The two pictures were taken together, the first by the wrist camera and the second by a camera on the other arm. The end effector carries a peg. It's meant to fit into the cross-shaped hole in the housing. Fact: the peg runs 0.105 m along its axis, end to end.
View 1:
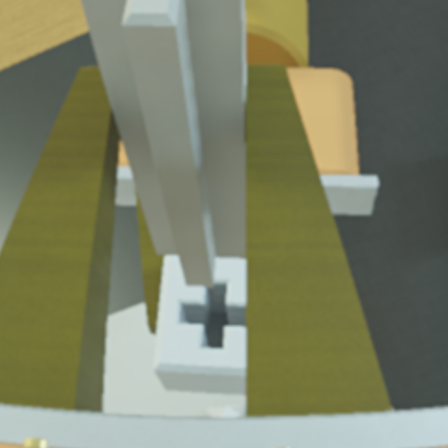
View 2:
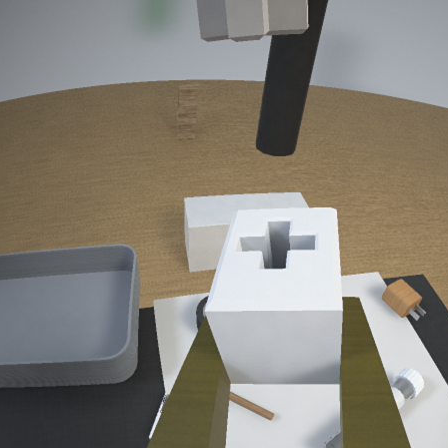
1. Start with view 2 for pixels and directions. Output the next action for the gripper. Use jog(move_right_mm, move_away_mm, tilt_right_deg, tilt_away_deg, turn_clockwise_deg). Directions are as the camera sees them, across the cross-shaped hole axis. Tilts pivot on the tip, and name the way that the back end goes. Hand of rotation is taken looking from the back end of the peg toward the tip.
jog(0.0, 0.2, 0, 0, 0)
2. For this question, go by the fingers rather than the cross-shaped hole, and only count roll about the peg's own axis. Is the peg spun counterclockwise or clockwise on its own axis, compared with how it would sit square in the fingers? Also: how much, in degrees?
3° clockwise
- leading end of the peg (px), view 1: (203, 246)
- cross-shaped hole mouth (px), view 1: (214, 314)
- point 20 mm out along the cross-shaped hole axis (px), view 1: (211, 296)
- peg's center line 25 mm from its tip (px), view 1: (196, 205)
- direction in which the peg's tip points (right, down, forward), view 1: [0.01, 0.60, 0.80]
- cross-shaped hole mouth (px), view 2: (275, 240)
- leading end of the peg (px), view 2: (255, 35)
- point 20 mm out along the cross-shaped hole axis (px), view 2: (269, 183)
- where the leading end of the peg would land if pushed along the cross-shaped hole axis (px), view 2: (275, 241)
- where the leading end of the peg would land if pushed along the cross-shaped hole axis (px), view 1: (214, 313)
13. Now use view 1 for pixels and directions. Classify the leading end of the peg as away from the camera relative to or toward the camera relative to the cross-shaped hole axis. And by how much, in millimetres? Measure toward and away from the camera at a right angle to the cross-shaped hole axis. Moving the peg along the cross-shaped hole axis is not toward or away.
0 mm
